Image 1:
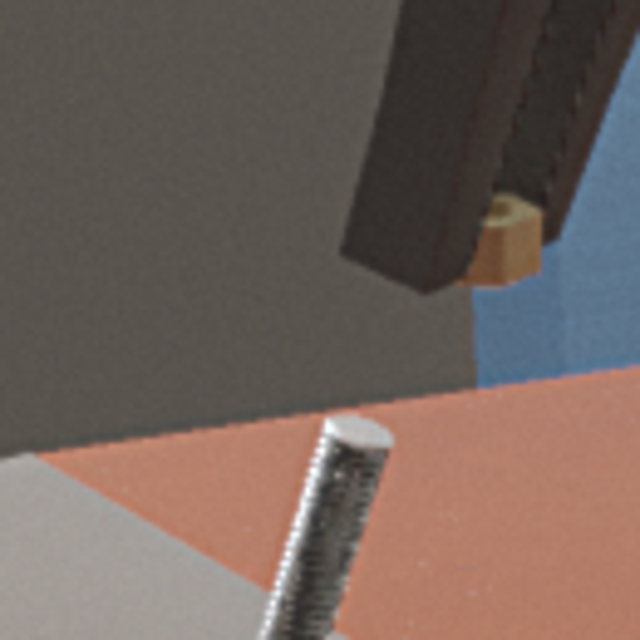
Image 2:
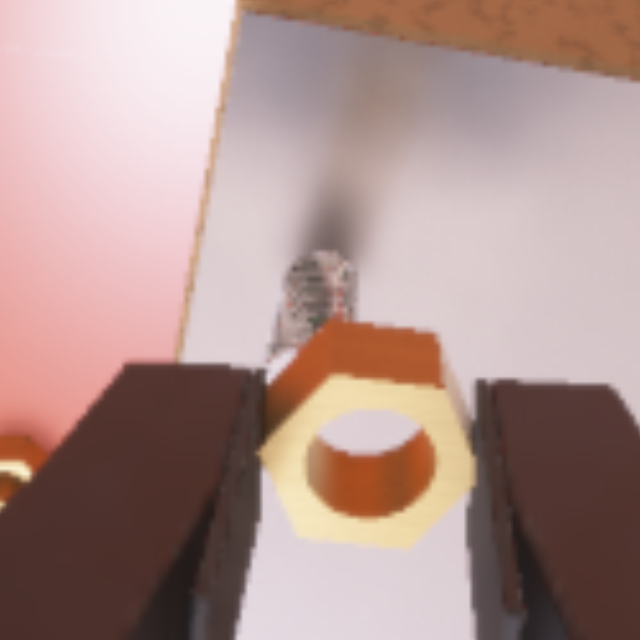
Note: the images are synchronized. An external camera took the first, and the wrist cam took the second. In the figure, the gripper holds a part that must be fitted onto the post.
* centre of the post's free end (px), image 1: (360, 430)
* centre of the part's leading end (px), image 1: (471, 269)
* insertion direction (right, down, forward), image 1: [-0.31, 0.91, 0.28]
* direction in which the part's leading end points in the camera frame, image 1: [-0.05, 0.96, 0.26]
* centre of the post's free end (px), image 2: (302, 390)
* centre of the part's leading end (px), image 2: (367, 401)
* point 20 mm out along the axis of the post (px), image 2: (285, 490)
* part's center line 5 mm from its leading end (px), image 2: (369, 447)
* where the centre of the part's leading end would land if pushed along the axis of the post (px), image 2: (373, 294)
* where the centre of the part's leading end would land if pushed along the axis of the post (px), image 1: (404, 474)
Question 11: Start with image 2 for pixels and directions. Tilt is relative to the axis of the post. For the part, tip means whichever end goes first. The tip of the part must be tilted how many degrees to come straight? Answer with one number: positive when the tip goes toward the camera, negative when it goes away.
-15°
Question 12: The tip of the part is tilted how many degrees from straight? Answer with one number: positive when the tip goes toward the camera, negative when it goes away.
+15°
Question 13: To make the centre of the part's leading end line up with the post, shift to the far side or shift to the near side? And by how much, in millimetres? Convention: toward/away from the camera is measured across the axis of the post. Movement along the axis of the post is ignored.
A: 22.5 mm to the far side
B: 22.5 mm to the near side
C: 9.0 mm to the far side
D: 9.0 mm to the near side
C
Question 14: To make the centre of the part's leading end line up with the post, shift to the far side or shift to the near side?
far side
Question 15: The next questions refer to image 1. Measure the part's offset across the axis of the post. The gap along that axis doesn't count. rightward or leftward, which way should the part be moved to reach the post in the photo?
leftward
